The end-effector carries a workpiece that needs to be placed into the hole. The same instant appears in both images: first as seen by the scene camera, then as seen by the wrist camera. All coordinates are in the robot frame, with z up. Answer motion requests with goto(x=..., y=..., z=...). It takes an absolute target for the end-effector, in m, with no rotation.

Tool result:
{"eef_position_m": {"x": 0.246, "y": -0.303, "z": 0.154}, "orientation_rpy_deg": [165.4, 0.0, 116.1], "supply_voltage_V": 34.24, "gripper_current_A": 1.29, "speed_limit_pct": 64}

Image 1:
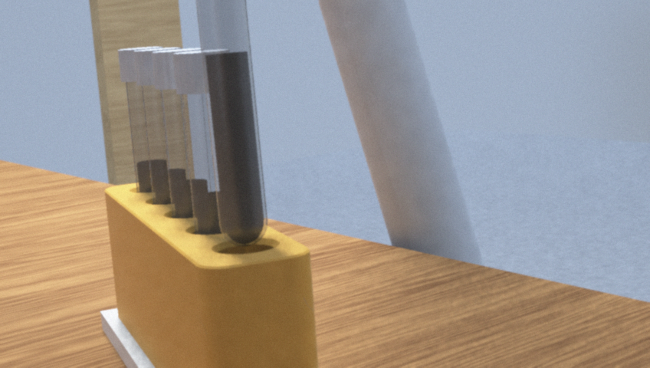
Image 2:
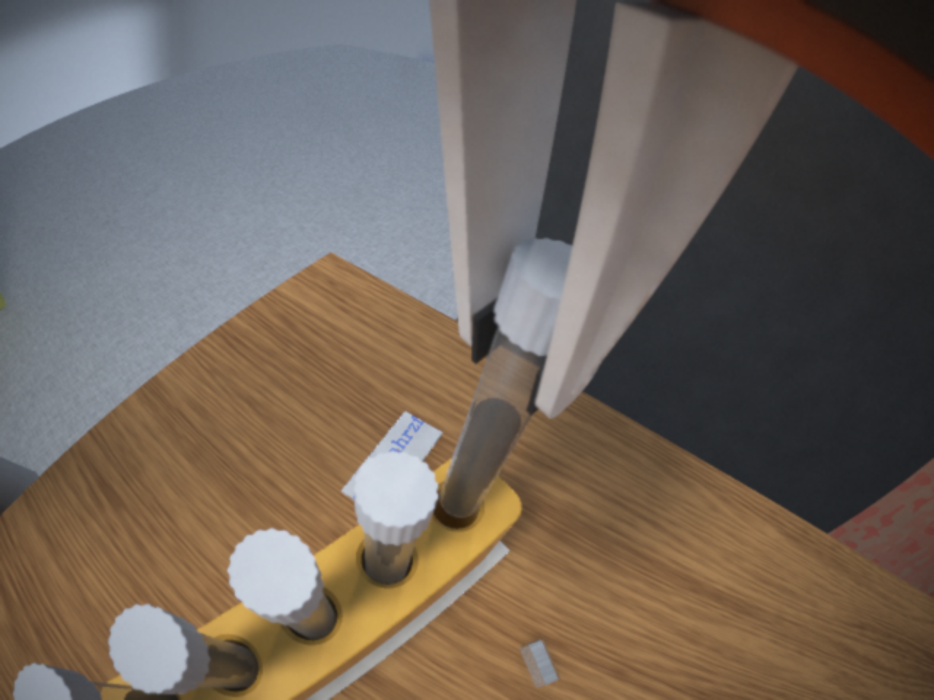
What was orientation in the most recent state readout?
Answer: [165.4, 0.0, 116.1]

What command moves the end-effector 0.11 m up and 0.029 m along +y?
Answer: goto(x=0.246, y=-0.274, z=0.264)
